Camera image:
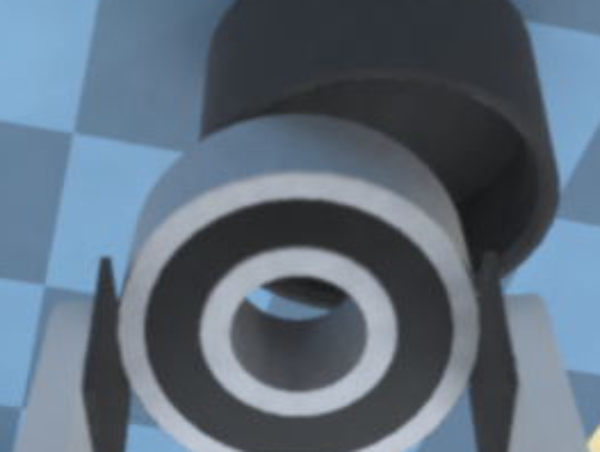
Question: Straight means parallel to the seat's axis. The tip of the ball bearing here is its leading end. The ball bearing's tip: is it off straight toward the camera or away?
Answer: Away, by 19°.

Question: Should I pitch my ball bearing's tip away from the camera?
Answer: No.

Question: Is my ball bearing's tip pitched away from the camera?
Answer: Yes.

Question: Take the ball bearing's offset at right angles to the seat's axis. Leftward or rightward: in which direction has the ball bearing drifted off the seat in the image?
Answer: Leftward

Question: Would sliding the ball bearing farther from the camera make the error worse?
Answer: Yes

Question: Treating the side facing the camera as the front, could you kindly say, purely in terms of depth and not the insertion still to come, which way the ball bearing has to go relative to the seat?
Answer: Toward the front

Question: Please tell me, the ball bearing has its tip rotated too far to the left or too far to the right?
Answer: Too far to the left.

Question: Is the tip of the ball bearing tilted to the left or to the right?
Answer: The tip is tilted to the left.
